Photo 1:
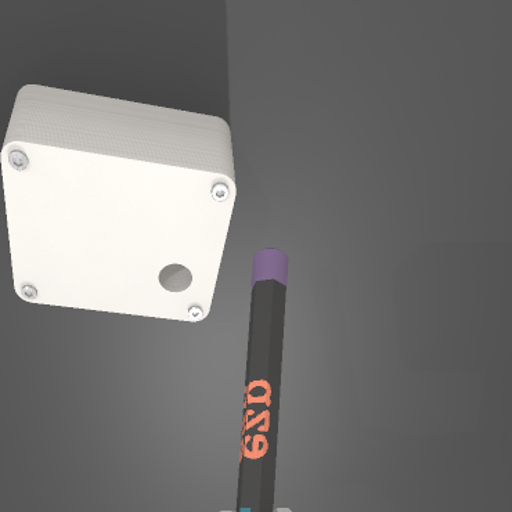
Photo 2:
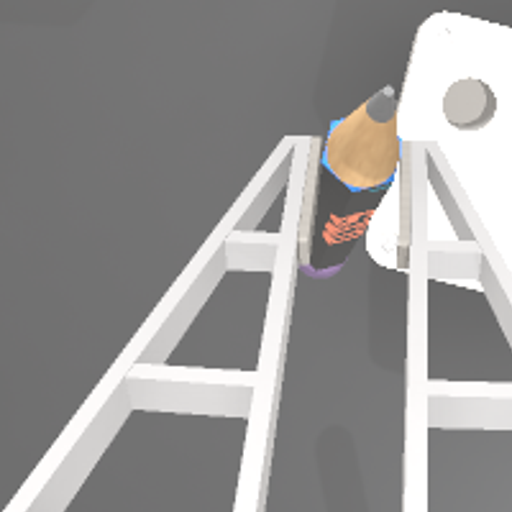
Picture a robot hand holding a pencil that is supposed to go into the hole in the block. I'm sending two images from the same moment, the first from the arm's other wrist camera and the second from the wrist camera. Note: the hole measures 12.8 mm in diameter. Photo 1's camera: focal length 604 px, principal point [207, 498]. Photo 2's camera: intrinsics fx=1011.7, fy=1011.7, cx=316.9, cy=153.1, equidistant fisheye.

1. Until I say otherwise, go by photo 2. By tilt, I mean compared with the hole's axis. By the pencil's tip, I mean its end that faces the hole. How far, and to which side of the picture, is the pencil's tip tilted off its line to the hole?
8° to the left

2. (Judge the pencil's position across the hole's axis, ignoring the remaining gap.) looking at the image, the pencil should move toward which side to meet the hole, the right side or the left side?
the right side

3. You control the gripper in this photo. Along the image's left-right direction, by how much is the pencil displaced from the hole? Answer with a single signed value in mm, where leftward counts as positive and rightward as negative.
+32.6 mm

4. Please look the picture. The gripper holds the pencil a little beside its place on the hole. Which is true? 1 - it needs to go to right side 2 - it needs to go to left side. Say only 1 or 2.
1

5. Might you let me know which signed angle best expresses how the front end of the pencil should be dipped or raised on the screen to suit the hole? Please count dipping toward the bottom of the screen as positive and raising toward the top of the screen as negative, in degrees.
-20°

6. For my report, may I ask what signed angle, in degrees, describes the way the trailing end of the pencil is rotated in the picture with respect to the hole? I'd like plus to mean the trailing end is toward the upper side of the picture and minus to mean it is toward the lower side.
+20°

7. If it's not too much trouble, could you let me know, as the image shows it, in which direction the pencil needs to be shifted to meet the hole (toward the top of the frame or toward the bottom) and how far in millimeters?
Toward the top of the frame, 28.9 mm

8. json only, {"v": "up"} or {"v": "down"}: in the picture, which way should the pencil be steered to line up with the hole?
{"v": "up"}

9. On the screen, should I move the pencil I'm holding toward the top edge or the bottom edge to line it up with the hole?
top
